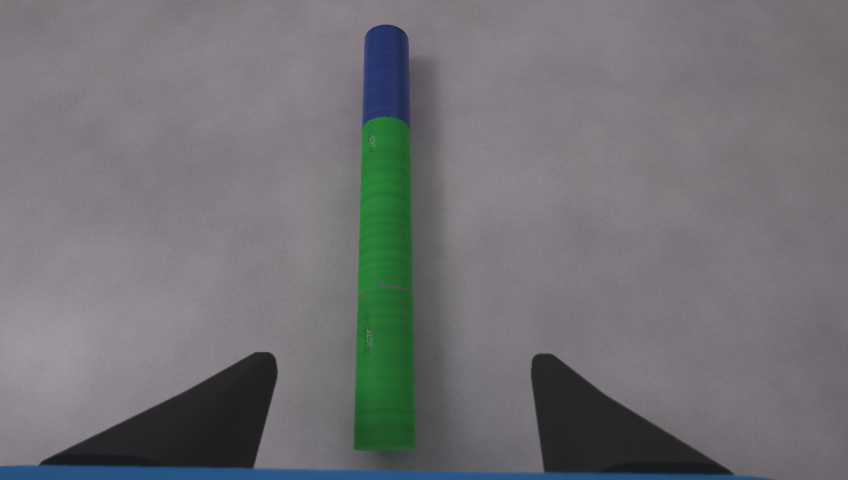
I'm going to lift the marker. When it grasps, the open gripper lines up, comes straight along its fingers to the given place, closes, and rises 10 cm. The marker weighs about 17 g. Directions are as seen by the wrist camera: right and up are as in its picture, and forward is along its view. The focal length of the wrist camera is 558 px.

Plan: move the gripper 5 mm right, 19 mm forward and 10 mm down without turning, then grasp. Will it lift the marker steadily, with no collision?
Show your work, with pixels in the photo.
Open fingertips: (312, 386) and (536, 388)
Their height above the table: 7 mm
Way in: clear.
The fingers overlap it by 18 mm from their tips.
Width at the pads: 17 mm
Once gripped, the pads press on it head-on.
Weight: about 17 g
Center of mass: (385, 209)
The pads can hold that.
Answer: Yes

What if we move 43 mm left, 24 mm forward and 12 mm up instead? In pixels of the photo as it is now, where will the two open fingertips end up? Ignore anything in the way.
(147, 302) and (360, 303)

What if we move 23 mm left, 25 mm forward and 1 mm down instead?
(221, 348) and (434, 349)

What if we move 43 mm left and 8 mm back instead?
(76, 372) and (343, 374)

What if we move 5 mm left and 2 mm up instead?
(254, 357) and (508, 359)

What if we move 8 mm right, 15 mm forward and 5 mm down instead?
(321, 370) and (550, 372)
